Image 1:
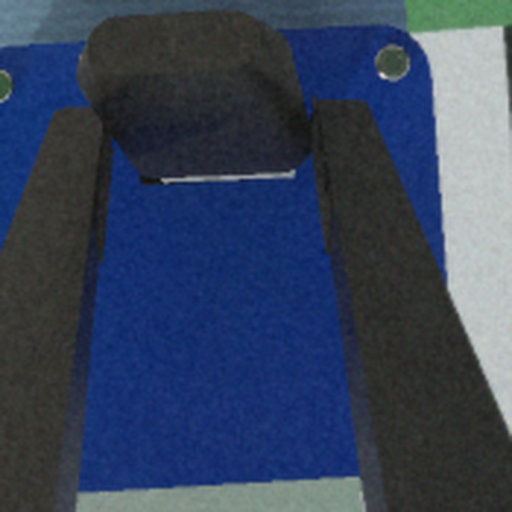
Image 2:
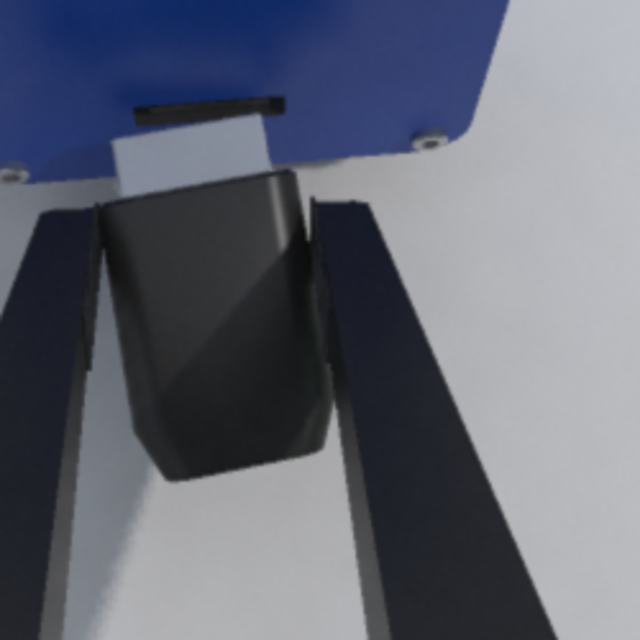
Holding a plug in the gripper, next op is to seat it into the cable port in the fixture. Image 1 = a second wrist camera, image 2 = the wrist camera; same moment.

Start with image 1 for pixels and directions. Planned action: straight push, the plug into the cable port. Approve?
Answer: Not yet. Tilt the plug's tail end 7° right and 22° toward the bottom of the picture, pivoting on its tip. Move the plug 3.1 mm left. Then push it straight in.

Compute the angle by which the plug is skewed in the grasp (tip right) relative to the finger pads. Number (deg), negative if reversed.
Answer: 9
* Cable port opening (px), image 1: x=206, y=161
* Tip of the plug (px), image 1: x=228, y=161
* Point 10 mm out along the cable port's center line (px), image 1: x=202, y=166
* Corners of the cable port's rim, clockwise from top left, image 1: x=137, y=144, x=273, y=136, x=275, y=177, x=139, y=185
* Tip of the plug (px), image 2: x=186, y=127
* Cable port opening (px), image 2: x=209, y=111
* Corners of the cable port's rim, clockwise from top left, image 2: x=132, y=107, x=285, y=94, x=285, y=115, x=136, y=127
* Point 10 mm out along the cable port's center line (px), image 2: x=215, y=185
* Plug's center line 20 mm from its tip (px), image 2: x=214, y=290
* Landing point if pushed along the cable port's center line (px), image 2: x=185, y=112
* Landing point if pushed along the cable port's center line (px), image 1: x=228, y=160

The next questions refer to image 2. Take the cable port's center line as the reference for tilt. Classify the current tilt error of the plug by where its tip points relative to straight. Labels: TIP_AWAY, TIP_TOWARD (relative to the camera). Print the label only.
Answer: TIP_TOWARD
